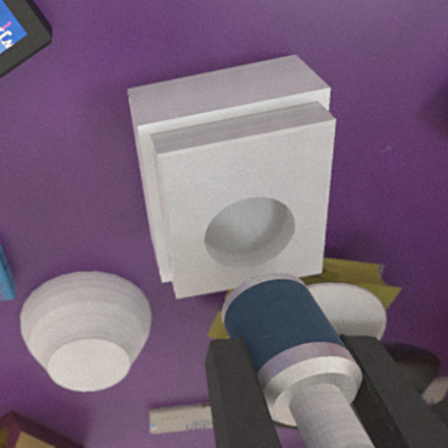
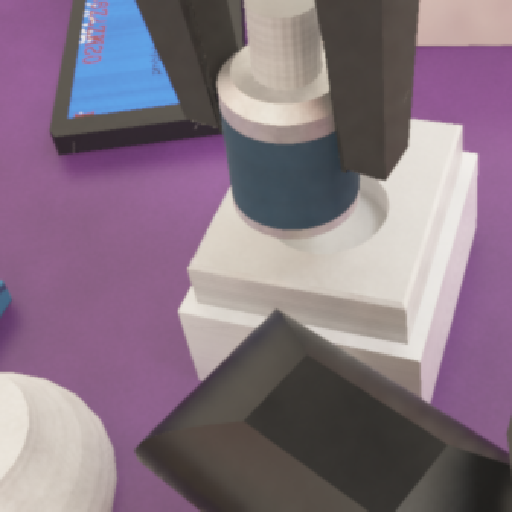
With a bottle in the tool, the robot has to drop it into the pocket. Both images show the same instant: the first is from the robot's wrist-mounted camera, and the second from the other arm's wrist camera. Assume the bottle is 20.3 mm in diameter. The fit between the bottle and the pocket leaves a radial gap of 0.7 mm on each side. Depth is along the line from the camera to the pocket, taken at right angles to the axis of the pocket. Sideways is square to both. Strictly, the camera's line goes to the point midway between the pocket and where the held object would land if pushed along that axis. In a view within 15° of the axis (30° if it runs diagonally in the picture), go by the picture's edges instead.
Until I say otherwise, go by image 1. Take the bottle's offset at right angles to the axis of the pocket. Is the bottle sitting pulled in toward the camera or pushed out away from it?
Pushed out away from the camera, 9.6 mm.
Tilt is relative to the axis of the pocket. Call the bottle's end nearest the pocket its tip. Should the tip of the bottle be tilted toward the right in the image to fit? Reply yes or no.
yes
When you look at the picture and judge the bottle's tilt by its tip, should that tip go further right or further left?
The tip should go further right.
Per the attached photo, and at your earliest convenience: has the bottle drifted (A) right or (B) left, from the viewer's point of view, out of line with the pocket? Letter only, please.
B
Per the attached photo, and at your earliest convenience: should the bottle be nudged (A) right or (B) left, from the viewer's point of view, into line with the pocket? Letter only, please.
A
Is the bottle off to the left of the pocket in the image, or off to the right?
It's off to the left.
